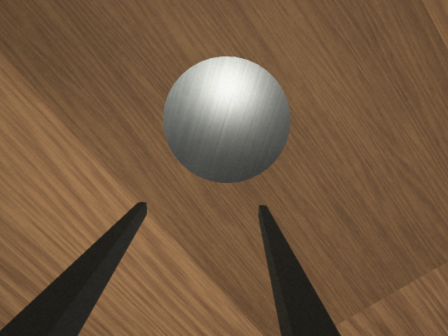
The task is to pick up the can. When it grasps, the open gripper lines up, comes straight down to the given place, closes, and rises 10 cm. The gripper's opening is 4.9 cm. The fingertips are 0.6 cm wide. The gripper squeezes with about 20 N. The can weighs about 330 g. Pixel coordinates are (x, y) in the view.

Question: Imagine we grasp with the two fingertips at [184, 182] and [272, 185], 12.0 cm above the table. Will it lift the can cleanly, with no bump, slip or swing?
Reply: No
